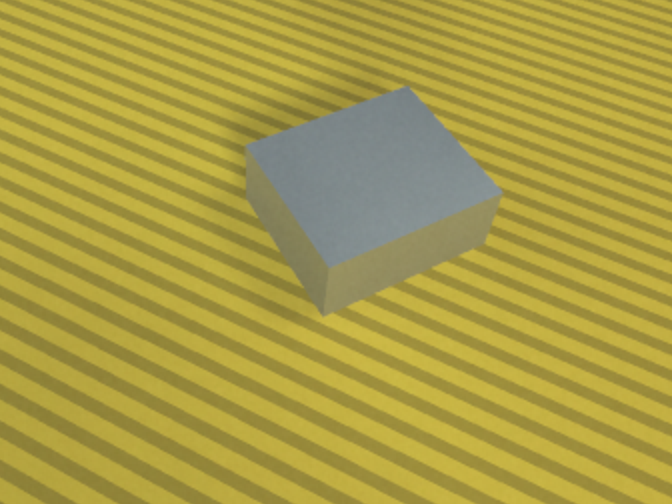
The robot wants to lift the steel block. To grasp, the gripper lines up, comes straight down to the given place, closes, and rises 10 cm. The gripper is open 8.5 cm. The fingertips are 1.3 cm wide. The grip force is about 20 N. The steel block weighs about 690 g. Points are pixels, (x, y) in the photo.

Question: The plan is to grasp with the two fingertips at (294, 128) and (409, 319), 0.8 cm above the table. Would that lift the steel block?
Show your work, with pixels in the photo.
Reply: Way in: clear.
The fingers overlap it by 1.8 cm from their tips.
Width at the pads: 5.4 cm
Once gripped, the pads press on it about 5° from head-on.
Weight: about 690 g
Center of mass: (367, 195), 0.8 cm horizontally from the middle of where it's gripped
The pads can hold that.
Answer: Yes
